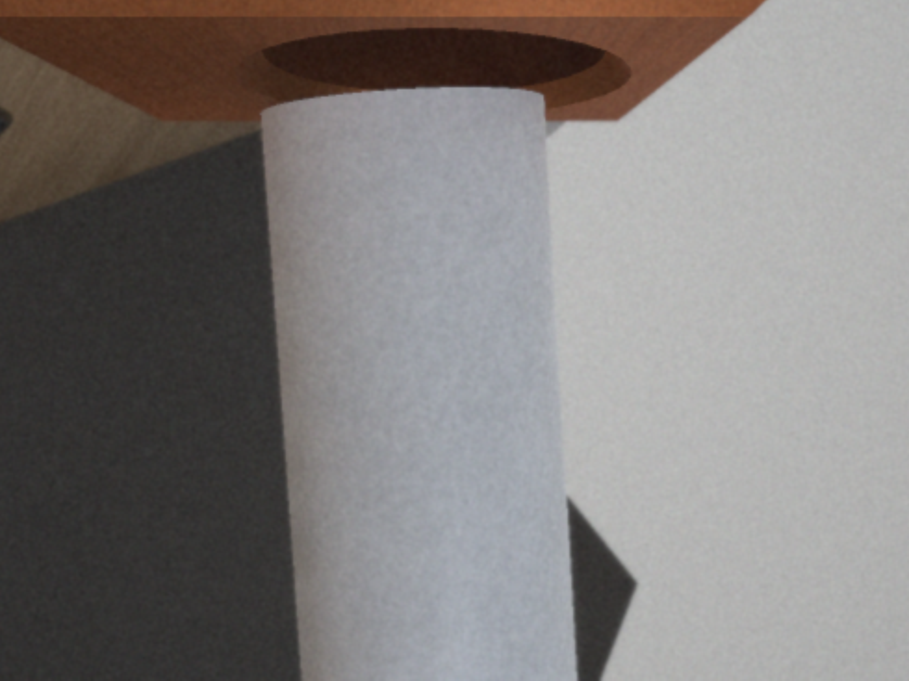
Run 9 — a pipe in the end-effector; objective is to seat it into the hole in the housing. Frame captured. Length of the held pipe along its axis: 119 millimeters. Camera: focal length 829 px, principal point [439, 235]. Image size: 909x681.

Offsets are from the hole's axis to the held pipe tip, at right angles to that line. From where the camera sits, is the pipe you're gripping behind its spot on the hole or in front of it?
Behind

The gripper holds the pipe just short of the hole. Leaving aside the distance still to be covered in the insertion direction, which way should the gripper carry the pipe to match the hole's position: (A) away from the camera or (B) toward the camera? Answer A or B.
B

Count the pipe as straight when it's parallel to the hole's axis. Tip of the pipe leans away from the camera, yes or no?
No

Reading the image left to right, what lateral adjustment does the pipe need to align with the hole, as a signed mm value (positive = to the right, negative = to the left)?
+3 mm

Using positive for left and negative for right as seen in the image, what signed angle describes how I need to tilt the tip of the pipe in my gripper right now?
-4°

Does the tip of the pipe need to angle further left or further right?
Further right
